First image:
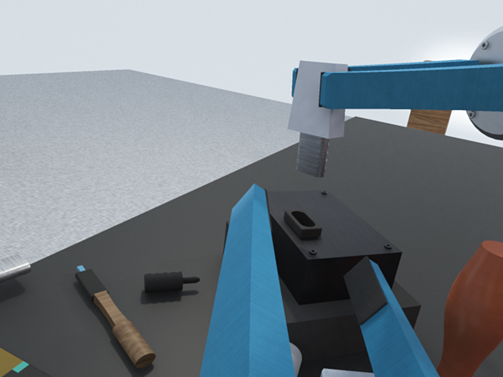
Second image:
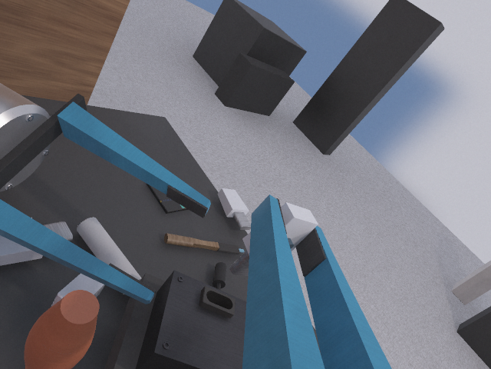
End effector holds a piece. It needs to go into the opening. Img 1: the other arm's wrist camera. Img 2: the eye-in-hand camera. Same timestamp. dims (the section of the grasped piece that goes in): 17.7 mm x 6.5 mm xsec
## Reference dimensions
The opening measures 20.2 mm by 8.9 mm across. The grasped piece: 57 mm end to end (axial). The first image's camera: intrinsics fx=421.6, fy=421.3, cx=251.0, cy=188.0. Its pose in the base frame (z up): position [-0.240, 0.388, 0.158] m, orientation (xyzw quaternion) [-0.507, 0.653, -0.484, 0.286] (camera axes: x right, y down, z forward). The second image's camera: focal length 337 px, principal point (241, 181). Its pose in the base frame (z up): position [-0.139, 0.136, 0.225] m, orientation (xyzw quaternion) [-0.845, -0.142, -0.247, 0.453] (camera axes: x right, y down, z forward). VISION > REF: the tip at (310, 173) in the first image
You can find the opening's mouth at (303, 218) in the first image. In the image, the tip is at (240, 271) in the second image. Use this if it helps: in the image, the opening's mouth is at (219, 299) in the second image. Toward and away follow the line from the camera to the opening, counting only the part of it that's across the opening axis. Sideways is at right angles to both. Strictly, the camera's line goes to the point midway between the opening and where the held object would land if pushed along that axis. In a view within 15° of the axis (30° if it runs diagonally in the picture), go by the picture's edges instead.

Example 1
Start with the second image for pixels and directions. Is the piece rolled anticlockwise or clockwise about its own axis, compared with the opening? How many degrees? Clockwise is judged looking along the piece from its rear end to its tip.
24° anticlockwise

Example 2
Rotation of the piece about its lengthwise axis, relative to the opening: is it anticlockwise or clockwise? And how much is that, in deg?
24° anticlockwise
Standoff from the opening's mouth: 28.5 mm
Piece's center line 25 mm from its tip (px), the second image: (265, 247)

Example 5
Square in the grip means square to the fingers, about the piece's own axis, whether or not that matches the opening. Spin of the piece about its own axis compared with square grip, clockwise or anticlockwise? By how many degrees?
25° anticlockwise

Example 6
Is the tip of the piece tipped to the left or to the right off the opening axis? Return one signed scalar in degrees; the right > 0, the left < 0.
-3

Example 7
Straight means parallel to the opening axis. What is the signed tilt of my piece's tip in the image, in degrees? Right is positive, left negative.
-3°
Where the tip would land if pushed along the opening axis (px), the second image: (216, 295)
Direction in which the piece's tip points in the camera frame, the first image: [-0.07, 0.95, 0.31]

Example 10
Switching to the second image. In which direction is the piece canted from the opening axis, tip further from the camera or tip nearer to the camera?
Nearer
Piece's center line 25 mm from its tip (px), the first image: (315, 126)
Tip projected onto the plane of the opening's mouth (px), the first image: (301, 220)

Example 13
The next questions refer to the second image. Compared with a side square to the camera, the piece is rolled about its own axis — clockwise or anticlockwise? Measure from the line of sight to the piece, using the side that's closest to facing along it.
Clockwise
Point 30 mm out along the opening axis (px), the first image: (312, 168)

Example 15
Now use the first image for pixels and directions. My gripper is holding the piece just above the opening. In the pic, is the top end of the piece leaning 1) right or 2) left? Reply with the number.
2

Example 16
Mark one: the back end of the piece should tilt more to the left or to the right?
right

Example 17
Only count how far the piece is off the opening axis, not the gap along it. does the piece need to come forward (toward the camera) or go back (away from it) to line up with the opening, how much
back, 3.4 mm
